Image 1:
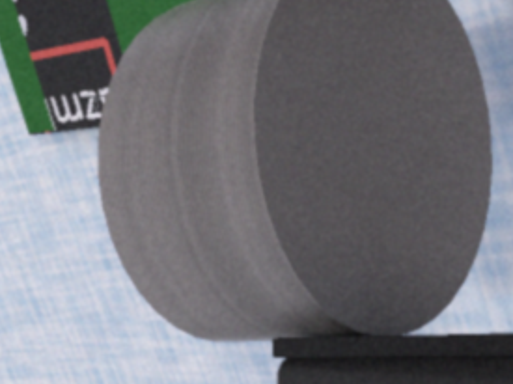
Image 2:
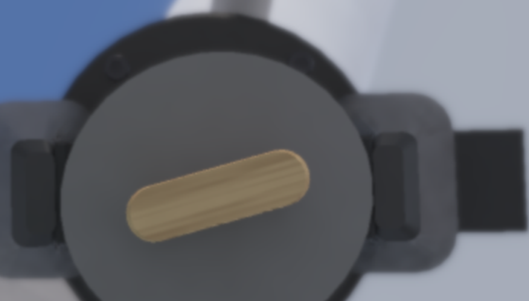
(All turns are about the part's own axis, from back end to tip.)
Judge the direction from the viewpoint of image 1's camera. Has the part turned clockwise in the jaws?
yes
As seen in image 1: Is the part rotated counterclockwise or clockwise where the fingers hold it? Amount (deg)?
15 degrees clockwise
